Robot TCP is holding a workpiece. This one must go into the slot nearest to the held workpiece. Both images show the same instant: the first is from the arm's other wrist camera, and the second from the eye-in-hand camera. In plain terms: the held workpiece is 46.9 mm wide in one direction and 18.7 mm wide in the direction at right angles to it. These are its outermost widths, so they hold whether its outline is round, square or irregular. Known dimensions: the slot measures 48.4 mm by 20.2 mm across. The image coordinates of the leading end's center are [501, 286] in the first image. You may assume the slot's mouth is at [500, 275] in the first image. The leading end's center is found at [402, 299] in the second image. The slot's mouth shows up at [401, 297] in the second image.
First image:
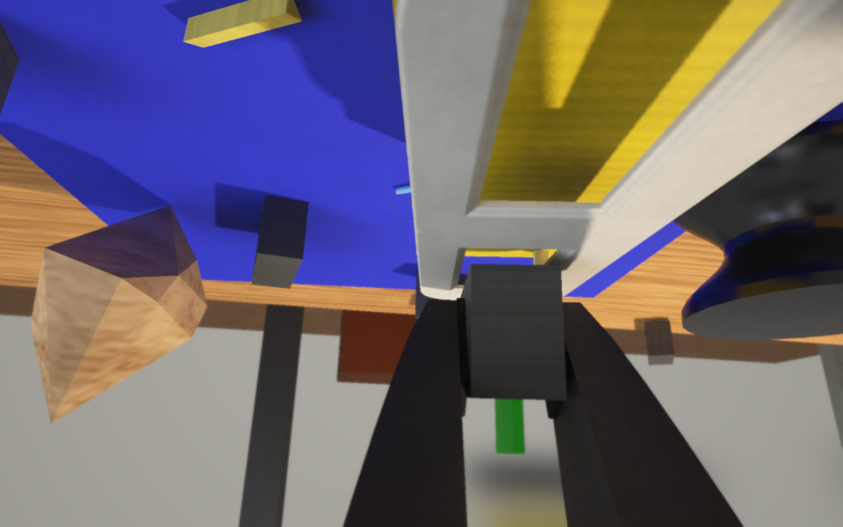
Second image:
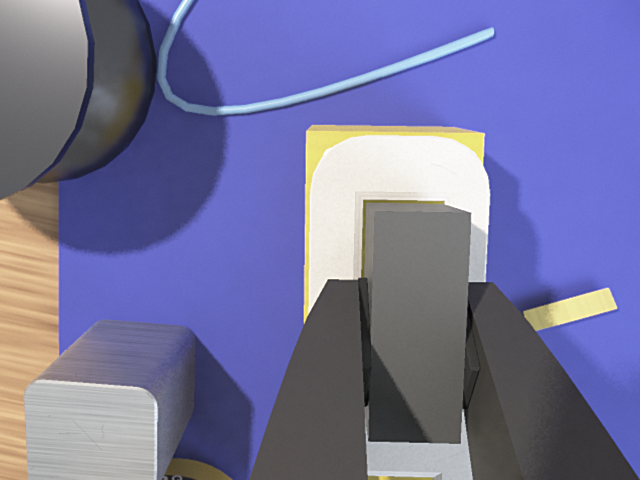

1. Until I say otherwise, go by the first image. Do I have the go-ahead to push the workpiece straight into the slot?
Yes. It's lined up and straight, so guide it straight in.
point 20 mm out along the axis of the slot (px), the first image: [501, 355]
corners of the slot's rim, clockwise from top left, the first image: [467, 250], [564, 252], [524, 293], [456, 292]
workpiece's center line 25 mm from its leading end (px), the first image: [502, 388]
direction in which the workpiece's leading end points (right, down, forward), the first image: [0.02, -0.97, 0.23]
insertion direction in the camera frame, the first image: [0.02, -0.97, 0.23]
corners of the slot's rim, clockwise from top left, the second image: [363, 199], [446, 200], [437, 391], [358, 389]
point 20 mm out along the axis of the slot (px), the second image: [412, 317]
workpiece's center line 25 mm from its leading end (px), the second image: [416, 327]
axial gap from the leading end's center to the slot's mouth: 2.6 mm
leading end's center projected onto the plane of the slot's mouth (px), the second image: [400, 296]
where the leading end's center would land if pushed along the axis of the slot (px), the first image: [501, 275]
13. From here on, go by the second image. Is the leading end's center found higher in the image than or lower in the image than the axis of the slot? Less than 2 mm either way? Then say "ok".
ok
